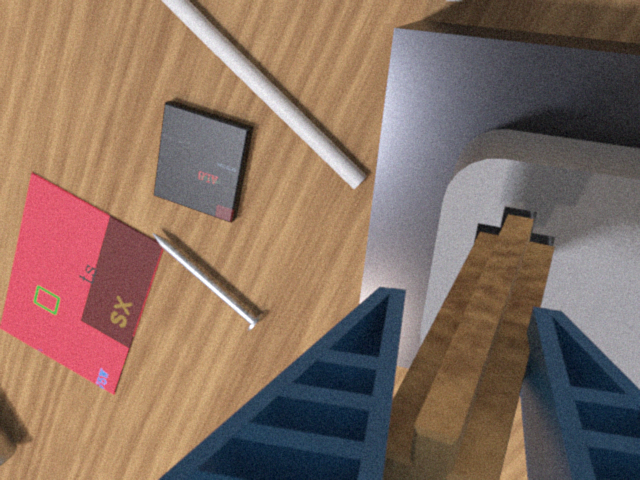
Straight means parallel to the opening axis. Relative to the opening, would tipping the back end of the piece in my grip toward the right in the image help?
Yes

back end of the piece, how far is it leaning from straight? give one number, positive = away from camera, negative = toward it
+2°

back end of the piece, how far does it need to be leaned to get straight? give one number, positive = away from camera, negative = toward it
-2°

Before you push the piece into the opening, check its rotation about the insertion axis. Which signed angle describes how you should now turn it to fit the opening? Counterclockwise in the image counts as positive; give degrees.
-2°

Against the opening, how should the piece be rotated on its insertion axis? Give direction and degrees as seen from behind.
Clockwise 2°

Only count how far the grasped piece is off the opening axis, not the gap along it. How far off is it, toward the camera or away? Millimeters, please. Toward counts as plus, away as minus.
+3.4 mm
